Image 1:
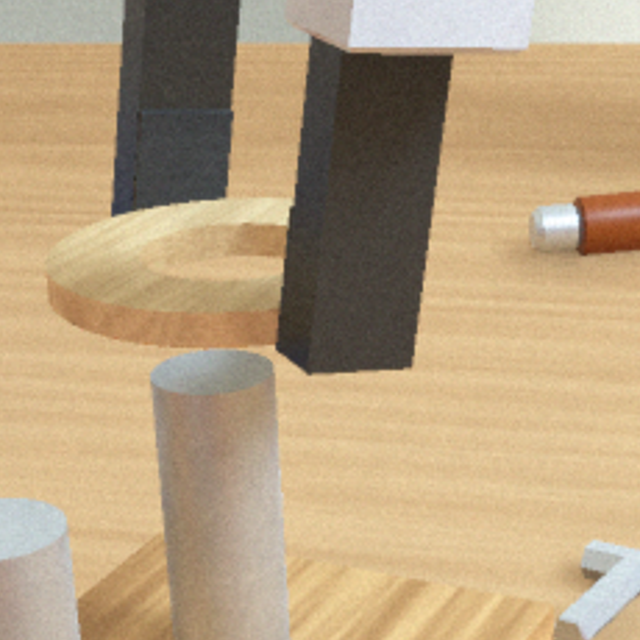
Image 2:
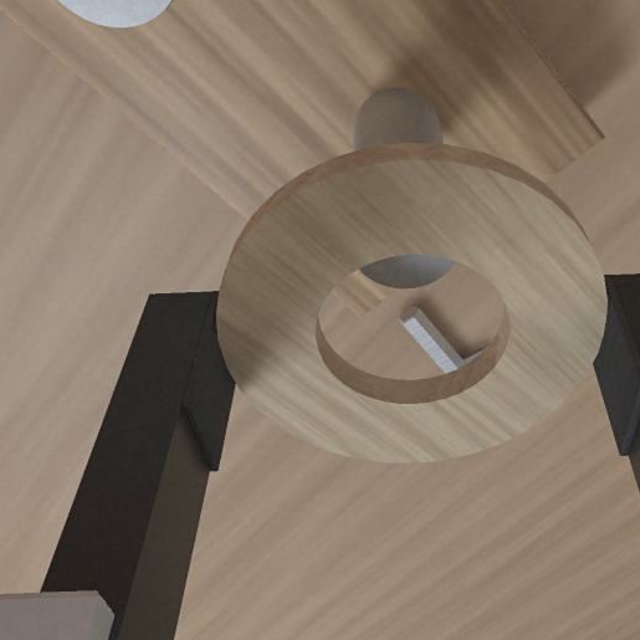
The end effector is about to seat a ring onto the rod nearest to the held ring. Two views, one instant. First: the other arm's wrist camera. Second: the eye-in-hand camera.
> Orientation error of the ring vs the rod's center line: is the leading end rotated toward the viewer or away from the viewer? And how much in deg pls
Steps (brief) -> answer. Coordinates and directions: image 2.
If it were straight, the ring would be seen about 38° from end-on
It's seen about 39° from end-on
Its back end leans 39 - 38 = 1° away from the viewer, so its leading end points toward the viewer
Answer: toward, 1°

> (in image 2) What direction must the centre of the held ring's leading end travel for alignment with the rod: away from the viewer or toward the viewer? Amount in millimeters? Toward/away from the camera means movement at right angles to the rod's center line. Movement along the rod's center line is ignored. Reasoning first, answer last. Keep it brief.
Image 2: leading end at (411, 312), rod at (405, 241)
Image 1: leading end at (234, 284), rod at (212, 371)
Let g be the gap along the axis, d the offset away from image 2's camera, and s the offset to the right in image 2
s ≈ 0.0 mm
In image 2 it looks 11.6 mm out along the axis: 0.53 g + 0.85 d = 11.6
In image 1 it looks 13.7 mm out along the axis: 0.93 g + 0.14 d + 0.33 s = 13.7
Solving: g = 14.0 mm, d = 4.9 mm
Answer: toward, 4.9 mm
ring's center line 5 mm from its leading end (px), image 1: (233, 254)
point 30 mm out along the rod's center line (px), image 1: (199, 192)
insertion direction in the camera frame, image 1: [0.07, 0.89, 0.46]
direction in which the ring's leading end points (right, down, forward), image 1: [0.05, 0.89, 0.45]
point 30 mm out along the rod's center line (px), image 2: (415, 354)
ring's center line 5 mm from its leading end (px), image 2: (412, 332)
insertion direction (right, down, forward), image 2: [-0.03, -0.53, 0.85]
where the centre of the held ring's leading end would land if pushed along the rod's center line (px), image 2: (407, 265)
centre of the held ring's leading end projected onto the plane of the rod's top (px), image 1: (239, 365)
